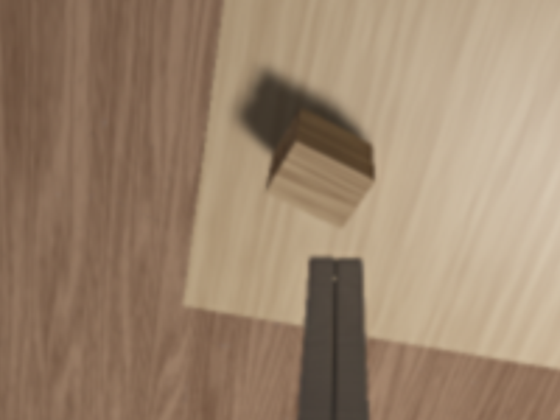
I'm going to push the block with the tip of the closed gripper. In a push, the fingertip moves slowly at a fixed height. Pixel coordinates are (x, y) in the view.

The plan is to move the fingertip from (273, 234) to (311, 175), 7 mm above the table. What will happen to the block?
It slides along with almost no turn.
